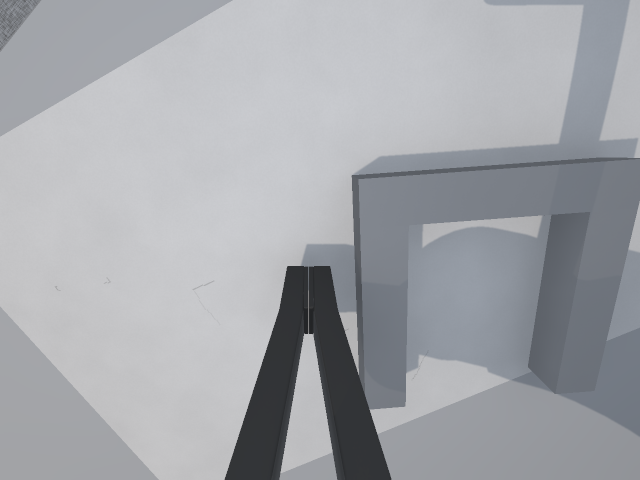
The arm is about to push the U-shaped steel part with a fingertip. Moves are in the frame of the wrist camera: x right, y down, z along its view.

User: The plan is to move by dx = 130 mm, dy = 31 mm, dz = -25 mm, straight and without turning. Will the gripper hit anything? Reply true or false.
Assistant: true

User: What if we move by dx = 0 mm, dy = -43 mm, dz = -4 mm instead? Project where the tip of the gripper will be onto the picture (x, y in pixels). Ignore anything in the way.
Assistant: (308, 192)

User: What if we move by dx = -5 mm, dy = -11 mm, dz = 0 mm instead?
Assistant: (298, 257)
